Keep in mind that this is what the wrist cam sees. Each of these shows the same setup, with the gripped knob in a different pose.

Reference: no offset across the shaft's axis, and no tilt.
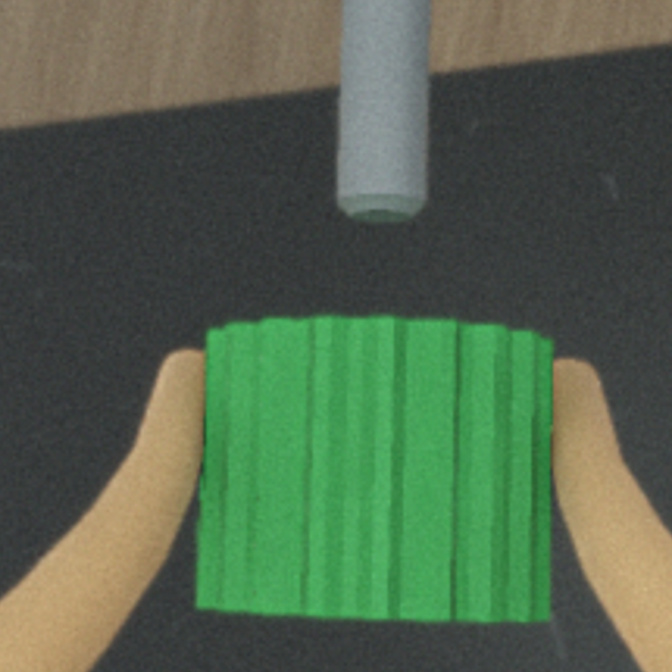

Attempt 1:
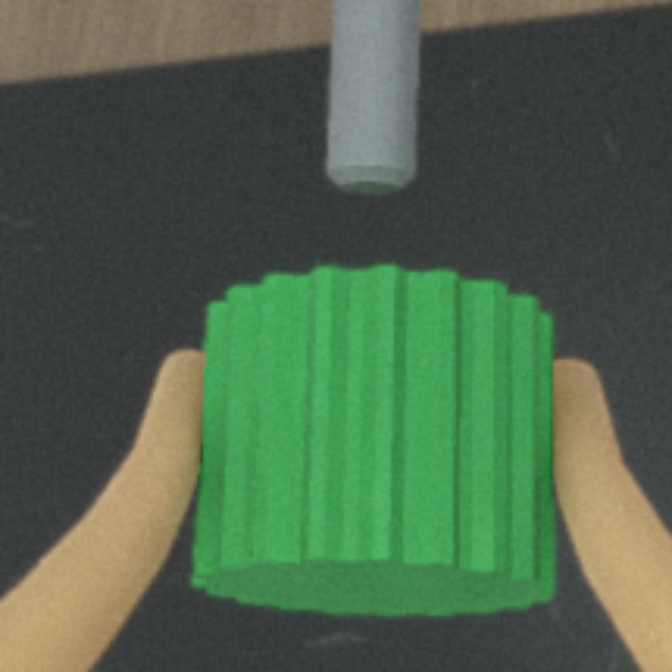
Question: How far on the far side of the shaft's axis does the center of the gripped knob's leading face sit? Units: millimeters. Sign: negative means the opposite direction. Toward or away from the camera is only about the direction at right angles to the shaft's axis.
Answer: -1.4
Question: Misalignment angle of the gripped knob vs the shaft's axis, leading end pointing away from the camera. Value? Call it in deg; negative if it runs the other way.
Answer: +12
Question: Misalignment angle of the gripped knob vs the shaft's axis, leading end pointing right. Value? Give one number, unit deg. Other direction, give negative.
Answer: -1
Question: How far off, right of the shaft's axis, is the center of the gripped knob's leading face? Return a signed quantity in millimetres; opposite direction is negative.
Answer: +0.9

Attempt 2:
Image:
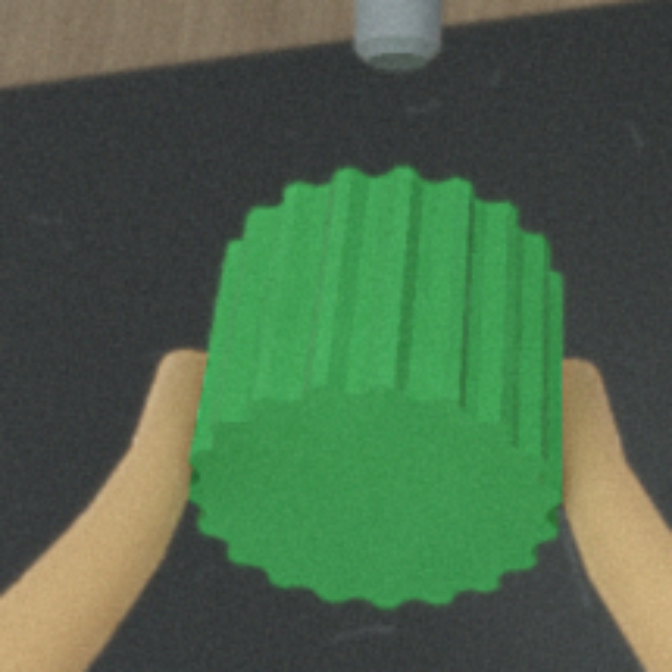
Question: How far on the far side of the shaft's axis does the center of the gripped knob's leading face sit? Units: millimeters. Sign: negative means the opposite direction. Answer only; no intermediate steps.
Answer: +0.1
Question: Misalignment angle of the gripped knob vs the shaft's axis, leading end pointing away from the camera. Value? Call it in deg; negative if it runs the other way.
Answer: +34
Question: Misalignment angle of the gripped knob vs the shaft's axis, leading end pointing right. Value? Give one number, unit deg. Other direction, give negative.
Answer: +3
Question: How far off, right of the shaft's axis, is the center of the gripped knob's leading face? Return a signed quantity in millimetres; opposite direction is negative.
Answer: -0.1

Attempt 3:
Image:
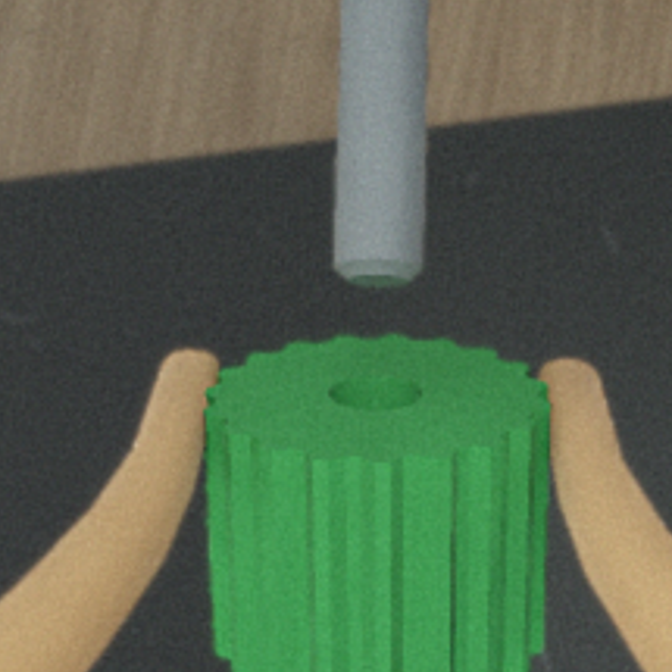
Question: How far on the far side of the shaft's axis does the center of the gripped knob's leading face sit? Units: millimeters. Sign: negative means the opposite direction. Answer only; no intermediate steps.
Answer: 0.0
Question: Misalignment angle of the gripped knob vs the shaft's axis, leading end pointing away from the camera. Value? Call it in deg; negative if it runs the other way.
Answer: -29
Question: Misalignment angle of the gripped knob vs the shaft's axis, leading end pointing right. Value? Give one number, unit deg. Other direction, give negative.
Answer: -2
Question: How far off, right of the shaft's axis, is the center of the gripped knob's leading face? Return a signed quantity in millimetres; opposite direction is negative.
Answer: 0.0

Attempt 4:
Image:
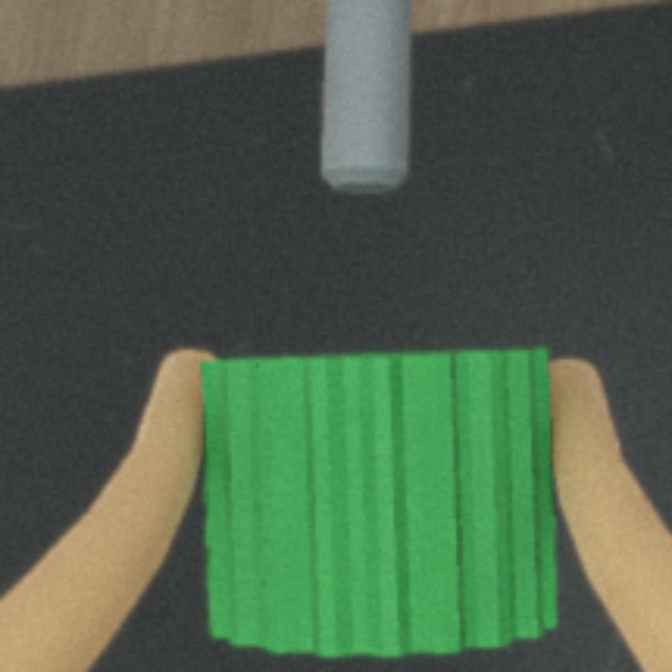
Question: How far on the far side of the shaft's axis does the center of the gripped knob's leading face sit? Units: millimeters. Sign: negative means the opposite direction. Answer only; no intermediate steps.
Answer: -4.6
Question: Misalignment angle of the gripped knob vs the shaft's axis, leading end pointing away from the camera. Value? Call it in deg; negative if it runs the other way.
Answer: -6
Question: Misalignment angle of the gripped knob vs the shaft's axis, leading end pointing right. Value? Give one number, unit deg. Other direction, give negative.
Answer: -3
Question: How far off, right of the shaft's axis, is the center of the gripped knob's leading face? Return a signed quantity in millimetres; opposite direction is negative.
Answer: +1.0

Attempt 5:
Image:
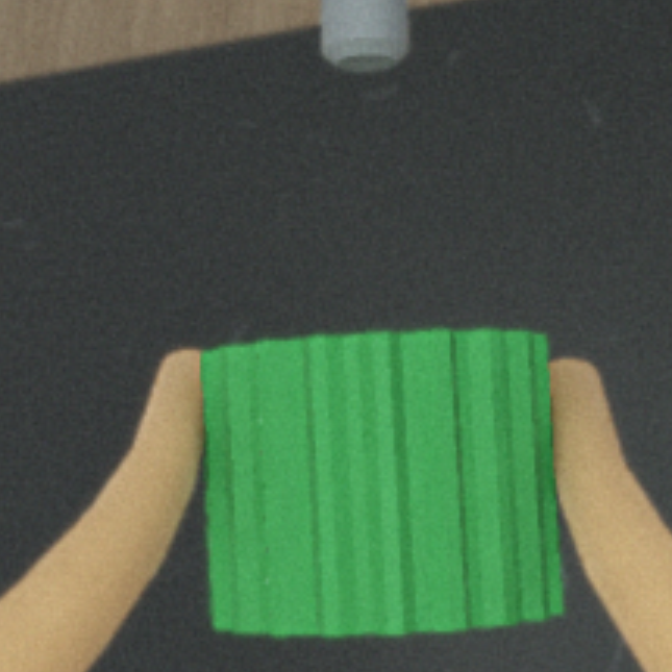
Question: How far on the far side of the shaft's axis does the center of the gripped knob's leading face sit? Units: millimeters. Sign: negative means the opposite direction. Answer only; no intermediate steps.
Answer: -1.5
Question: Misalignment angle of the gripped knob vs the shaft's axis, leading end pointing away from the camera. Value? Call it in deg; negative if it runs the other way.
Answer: -2
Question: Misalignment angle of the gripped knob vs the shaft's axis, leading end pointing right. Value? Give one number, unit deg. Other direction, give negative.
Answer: -2
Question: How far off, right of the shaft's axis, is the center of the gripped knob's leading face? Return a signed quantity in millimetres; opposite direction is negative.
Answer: 0.0
